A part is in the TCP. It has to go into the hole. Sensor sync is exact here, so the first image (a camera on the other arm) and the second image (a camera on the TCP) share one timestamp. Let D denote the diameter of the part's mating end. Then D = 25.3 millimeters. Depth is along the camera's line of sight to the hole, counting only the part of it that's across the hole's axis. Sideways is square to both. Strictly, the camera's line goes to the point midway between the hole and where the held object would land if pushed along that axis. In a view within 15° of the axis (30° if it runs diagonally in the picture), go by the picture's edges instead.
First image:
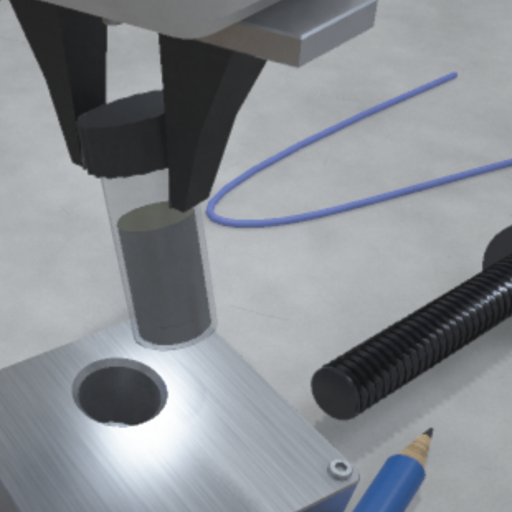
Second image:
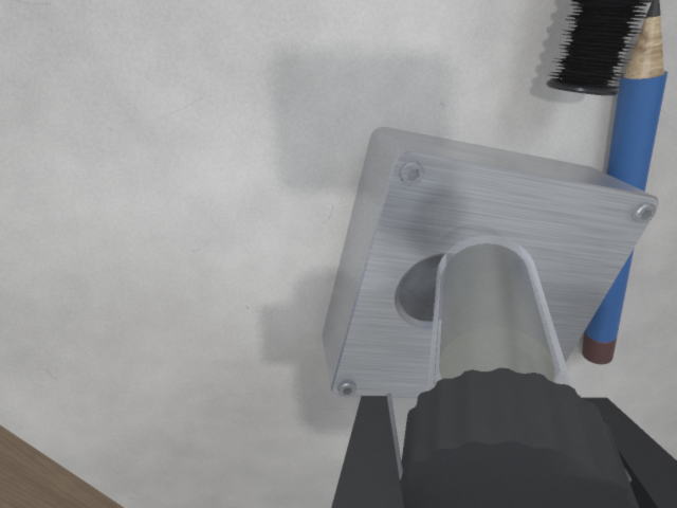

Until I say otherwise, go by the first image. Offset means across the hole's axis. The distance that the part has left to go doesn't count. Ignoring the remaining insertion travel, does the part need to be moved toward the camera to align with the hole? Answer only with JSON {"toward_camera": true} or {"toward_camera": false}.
{"toward_camera": true}
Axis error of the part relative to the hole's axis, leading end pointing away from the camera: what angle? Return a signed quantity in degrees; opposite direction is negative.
-14
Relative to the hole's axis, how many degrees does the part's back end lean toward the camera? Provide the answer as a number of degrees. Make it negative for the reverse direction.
-14
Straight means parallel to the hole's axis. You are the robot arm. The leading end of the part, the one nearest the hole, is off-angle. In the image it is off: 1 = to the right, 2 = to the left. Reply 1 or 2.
1
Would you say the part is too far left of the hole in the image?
No
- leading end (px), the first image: [175, 331]
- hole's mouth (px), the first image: [119, 391]
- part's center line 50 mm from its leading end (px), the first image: [146, 168]
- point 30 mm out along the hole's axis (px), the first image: [128, 318]
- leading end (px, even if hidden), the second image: [484, 275]
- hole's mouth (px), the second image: [439, 293]
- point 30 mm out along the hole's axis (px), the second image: [478, 356]
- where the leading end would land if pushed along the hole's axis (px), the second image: [459, 245]
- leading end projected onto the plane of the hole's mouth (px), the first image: [168, 373]
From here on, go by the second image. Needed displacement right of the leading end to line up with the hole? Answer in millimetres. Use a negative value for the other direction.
-13.7
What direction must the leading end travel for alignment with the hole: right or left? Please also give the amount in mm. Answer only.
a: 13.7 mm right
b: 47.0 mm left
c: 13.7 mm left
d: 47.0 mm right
c
